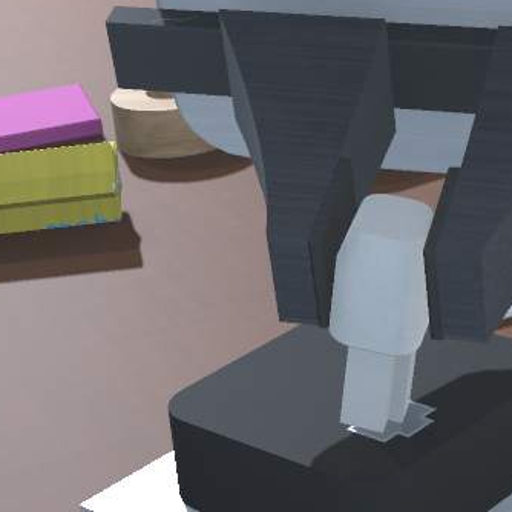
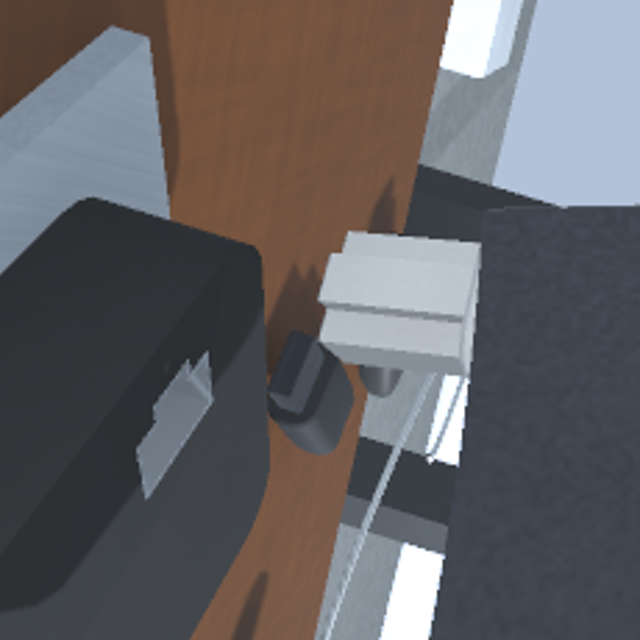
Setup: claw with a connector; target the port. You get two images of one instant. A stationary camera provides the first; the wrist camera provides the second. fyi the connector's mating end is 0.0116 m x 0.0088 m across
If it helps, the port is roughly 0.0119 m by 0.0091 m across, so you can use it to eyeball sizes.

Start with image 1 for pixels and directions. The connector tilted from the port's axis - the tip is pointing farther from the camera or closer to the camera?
Farther
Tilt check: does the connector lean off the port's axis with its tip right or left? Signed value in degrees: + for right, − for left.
-10.5
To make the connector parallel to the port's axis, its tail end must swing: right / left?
Left
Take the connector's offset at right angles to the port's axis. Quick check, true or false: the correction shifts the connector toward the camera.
False
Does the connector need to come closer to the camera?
No.
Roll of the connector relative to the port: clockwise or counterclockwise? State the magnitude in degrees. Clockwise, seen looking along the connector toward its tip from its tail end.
27.3° counterclockwise
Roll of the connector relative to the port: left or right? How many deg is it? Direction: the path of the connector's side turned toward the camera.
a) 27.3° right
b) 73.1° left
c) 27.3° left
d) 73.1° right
a
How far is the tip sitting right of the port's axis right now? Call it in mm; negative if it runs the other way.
-3.1
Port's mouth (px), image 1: (391, 419)
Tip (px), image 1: (370, 406)
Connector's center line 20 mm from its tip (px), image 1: (383, 296)
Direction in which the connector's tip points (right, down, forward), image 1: [-0.08, 0.89, 0.44]
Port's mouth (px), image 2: (177, 423)
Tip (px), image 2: (344, 297)
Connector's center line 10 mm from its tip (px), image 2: (438, 307)
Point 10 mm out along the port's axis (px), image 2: (274, 454)
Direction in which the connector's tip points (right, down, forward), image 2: [-0.97, -0.10, 0.21]
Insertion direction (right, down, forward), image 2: [-0.96, -0.29, 0.03]
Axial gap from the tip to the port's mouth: 11.0 mm
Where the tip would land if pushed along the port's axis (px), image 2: (240, 265)
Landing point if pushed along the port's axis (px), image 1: (376, 471)
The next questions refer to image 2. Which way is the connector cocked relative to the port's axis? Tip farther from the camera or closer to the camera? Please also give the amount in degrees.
11.6° farther
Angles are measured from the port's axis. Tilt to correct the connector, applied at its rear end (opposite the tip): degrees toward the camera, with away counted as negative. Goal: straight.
-11.6°
